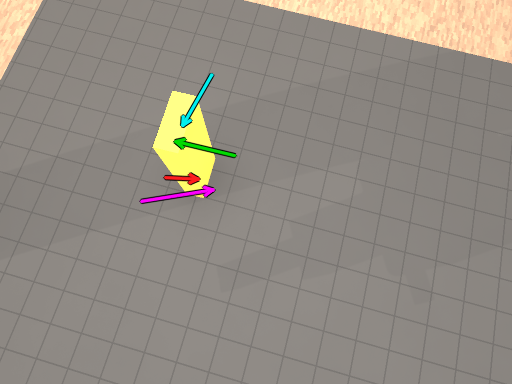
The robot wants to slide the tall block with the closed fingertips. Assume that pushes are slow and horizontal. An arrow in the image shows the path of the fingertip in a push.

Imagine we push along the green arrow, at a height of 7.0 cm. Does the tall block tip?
Yes
